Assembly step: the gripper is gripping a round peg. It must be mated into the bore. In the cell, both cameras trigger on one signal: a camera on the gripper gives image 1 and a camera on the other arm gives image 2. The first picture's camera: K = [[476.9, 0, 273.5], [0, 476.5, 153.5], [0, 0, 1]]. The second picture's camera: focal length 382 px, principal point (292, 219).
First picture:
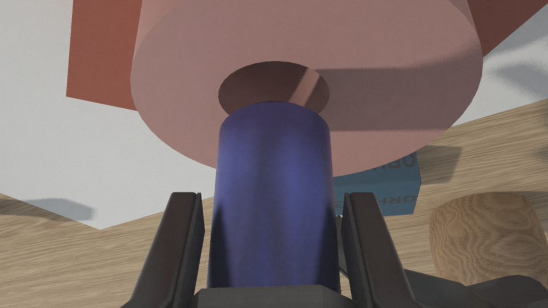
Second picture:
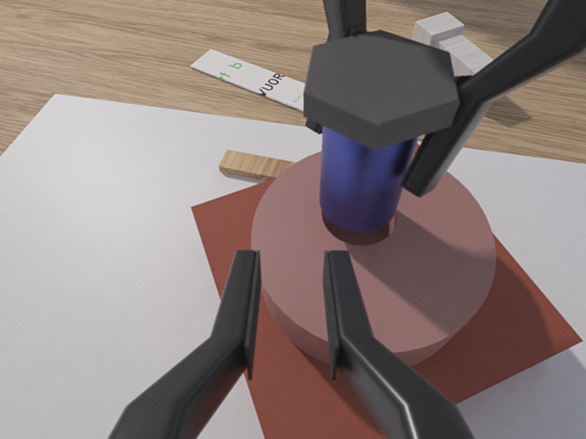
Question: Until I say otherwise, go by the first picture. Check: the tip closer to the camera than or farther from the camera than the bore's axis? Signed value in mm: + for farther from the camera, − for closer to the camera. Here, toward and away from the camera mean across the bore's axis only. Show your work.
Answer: The first picture: tip at (274, 130), bore at (274, 97)
The second picture: tip at (357, 203), bore at (358, 213)
Let g be the gap along the axis, d the offset away from the first picture's camera, and s the offset to the right in the first picture
s ≈ -0.1 mm
In the first picture it looks 8.4 mm out along the axis: 0.81 g + 0.59 d = 8.4
In the second picture it looks 3.4 mm out along the axis: 0.57 g - 0.71 d - 0.41 s = 3.4
Solving: g = 8.7 mm, d = 2.3 mm
Answer: 2.3

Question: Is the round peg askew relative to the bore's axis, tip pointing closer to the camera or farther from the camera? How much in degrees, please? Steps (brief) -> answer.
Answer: If it were straight, the round peg would be seen about 58° from end-on
It's seen about 55° from end-on
Its rear end leans 58 - 55 = 3° closer to the camera, so its tip points farther from the camera
Answer: 3° farther
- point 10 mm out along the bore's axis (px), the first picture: (274, 129)
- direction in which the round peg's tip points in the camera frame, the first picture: [0.01, -0.84, 0.54]
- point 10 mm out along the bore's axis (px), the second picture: (361, 198)
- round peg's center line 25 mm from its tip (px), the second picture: (365, 154)
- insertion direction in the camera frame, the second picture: [0.04, 0.55, 0.83]
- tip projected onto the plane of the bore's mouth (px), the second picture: (355, 216)
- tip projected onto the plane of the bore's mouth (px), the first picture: (273, 103)

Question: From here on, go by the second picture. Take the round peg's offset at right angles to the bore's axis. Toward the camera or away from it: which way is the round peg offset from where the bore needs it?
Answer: Toward

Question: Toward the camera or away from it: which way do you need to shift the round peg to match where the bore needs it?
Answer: Away
